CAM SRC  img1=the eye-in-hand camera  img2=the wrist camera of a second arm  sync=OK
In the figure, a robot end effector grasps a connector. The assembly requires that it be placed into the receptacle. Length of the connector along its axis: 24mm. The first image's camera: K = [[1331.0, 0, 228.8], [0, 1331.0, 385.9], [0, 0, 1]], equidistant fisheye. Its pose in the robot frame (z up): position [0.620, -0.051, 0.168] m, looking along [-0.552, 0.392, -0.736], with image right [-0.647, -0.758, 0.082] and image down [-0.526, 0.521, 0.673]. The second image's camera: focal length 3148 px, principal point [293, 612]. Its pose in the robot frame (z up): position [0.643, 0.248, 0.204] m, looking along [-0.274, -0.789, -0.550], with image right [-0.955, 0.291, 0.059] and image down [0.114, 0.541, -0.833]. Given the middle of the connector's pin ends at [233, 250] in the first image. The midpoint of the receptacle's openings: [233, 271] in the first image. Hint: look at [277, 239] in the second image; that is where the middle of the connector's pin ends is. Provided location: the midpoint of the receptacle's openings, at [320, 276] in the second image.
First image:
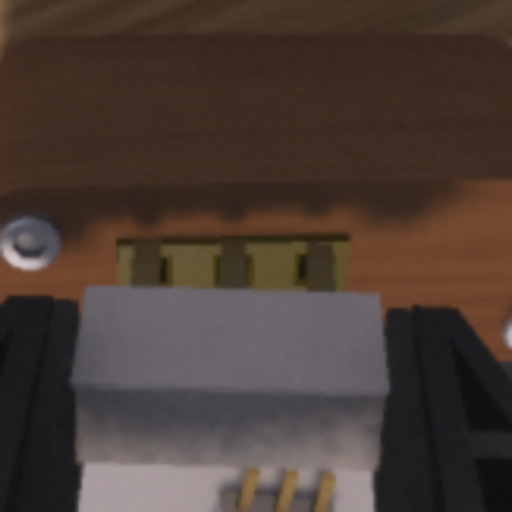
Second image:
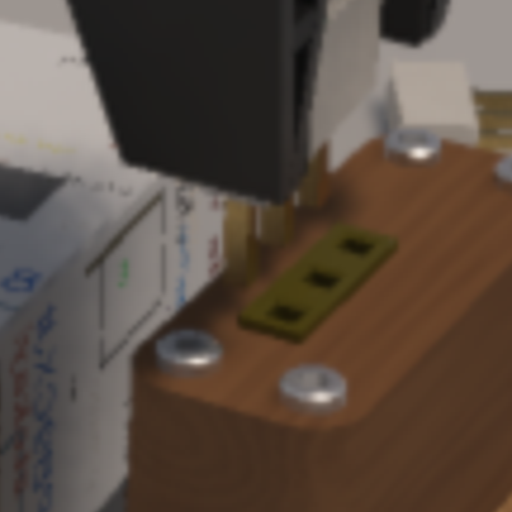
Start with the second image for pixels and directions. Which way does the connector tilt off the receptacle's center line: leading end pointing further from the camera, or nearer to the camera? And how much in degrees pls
5° further

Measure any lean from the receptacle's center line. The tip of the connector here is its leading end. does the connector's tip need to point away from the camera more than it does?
no

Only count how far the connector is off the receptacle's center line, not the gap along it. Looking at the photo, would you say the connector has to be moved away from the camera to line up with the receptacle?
No

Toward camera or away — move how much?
1.5 mm toward the camera.
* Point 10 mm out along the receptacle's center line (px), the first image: [242, 337]
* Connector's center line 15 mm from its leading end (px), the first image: [230, 355]
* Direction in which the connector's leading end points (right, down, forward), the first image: [0.02, -0.68, 0.74]
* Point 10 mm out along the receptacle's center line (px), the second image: [327, 180]
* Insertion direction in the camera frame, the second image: [-0.06, 0.83, 0.55]
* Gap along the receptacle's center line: 2.8 mm
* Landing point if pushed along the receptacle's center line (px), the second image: [275, 265]
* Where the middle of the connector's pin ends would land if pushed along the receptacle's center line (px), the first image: [231, 233]

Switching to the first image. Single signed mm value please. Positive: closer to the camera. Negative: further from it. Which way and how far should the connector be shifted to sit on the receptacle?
-4.6

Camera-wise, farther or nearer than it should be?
Nearer
